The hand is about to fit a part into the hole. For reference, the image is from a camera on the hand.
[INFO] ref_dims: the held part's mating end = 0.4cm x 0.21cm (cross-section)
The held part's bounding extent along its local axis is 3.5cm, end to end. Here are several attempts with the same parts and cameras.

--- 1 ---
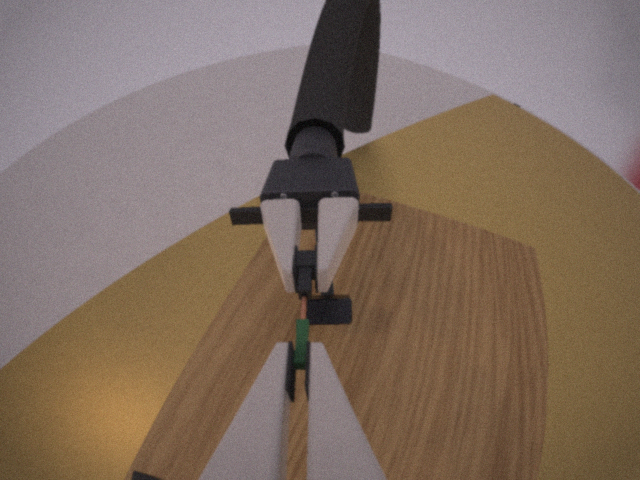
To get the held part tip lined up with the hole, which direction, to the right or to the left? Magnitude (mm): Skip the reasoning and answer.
0.0 mm

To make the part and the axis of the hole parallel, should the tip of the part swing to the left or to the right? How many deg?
0 degrees

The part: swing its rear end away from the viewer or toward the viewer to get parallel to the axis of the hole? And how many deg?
0 degrees

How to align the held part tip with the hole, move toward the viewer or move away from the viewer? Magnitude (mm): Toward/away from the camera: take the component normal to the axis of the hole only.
0.0 mm
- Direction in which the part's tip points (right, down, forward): [0.01, -0.62, 0.78]
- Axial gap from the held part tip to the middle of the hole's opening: 2.3 mm

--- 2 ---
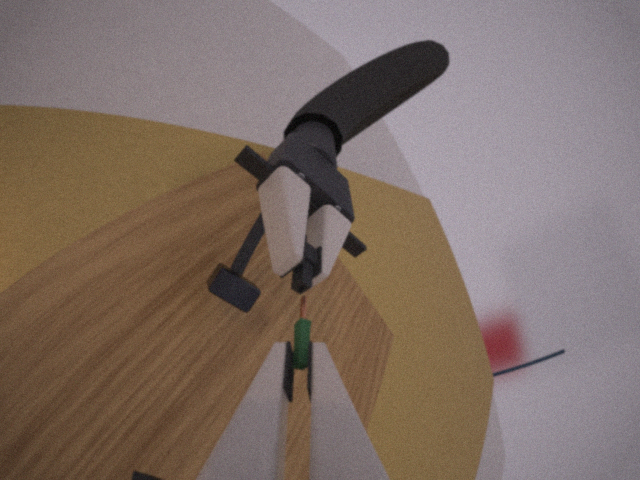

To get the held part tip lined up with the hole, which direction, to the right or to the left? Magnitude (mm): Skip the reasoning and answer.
1.3 mm left

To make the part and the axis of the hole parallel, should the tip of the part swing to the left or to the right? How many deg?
1 degree right

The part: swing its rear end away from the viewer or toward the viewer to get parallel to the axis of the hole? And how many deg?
2 degrees toward

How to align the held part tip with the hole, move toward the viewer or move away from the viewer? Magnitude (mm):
4.9 mm toward
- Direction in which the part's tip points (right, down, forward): [0.00, -0.65, 0.76]
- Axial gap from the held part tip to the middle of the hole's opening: 1.3 mm

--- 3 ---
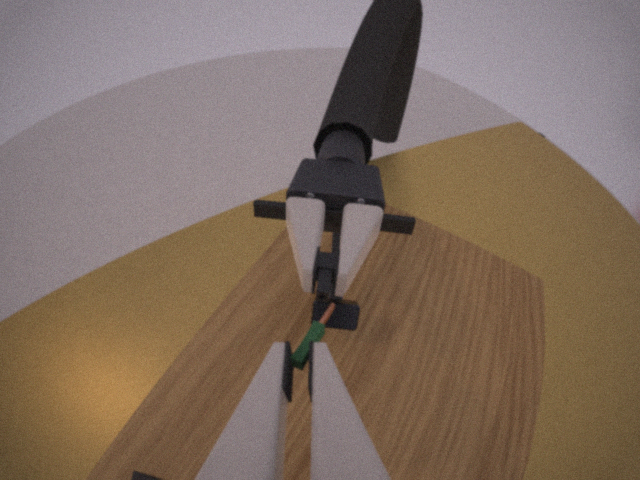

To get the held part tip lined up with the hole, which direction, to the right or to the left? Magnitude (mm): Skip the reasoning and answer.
5.4 mm left

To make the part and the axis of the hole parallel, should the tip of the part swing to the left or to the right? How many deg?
19 degrees left

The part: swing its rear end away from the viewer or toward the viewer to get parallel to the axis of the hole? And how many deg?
1 degree away

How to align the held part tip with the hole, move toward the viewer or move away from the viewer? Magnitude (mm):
0.1 mm toward
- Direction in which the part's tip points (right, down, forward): [0.43, -0.52, 0.74]
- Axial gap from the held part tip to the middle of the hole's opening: 4.2 mm

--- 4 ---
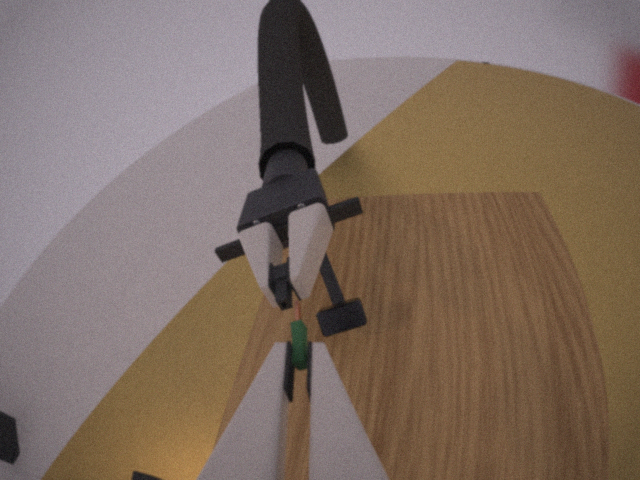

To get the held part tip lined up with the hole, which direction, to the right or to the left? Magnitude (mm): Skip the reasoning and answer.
6.6 mm left

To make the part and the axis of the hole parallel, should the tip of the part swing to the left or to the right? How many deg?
0 degrees

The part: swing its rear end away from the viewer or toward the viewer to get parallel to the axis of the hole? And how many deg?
0 degrees

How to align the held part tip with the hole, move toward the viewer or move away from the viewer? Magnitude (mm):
5.2 mm away
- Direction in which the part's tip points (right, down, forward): [-0.10, -0.54, 0.83]
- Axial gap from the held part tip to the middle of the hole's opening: 3.6 mm

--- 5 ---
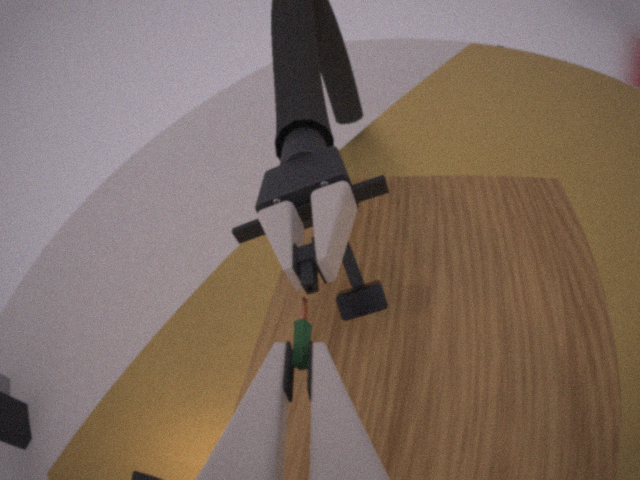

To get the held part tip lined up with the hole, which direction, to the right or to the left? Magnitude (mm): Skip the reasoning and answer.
2.8 mm right

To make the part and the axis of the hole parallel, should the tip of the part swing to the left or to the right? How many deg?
4 degrees left

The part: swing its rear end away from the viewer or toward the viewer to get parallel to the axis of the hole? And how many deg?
1 degree toward

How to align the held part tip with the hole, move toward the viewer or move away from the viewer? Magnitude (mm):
4.3 mm toward
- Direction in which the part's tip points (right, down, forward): [0.01, -0.62, 0.78]
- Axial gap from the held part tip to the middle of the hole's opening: 2.5 mm

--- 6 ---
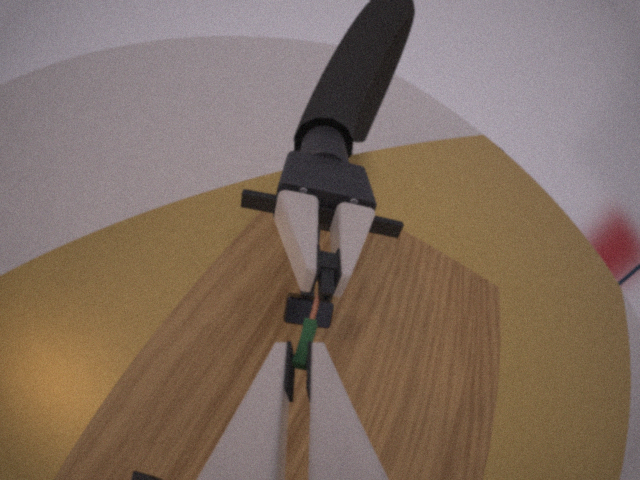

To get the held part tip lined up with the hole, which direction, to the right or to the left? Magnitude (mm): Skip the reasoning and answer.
3.8 mm right

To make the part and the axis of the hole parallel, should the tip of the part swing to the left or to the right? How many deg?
11 degrees left

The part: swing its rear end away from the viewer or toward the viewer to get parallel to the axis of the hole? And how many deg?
4 degrees toward

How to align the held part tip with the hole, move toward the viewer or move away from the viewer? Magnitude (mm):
0.7 mm away
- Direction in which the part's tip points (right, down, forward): [0.20, -0.66, 0.73]
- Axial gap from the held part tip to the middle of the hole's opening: 0.4 mm

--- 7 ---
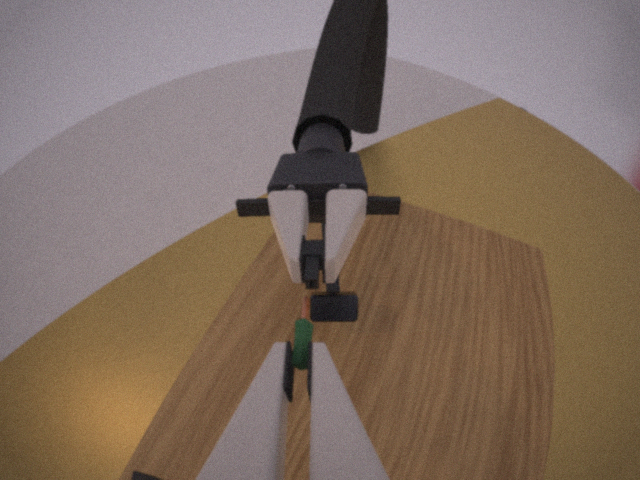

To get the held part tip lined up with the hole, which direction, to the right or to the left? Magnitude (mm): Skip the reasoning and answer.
1.8 mm right

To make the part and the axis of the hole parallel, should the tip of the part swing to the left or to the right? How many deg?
0 degrees

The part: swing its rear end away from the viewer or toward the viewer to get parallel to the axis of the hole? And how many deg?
2 degrees toward

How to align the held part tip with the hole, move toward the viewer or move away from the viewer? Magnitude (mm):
5.8 mm toward
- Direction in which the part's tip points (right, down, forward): [0.04, -0.64, 0.77]
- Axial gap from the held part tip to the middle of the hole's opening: 3.6 mm

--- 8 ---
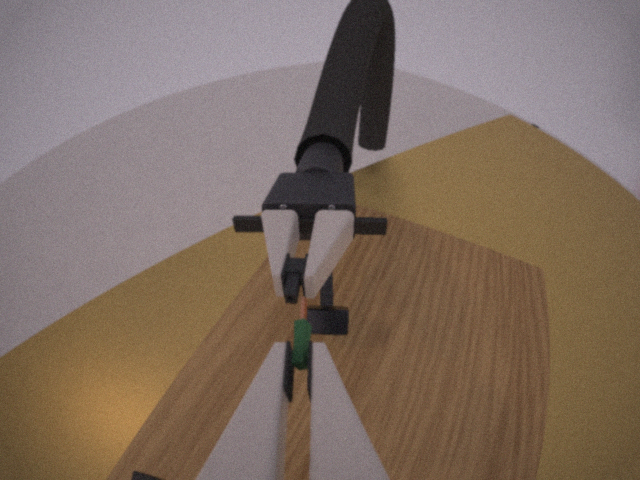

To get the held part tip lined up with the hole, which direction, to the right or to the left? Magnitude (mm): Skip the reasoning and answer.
6.7 mm left

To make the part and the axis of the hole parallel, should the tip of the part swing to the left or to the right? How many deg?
5 degrees right

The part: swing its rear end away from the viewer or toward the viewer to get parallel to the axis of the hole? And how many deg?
2 degrees toward

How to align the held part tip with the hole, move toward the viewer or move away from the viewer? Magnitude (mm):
8.3 mm away
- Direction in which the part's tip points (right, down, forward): [0.01, -0.62, 0.78]
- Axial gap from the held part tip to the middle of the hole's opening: 5.6 mm
